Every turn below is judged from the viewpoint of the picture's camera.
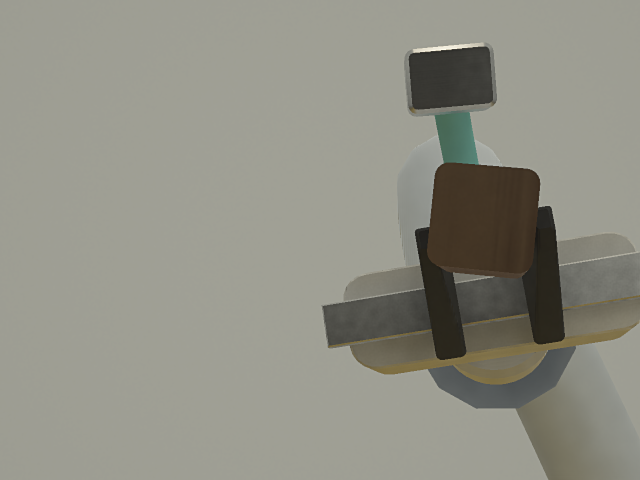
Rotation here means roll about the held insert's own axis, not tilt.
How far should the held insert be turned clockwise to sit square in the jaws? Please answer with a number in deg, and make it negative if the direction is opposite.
-15.6
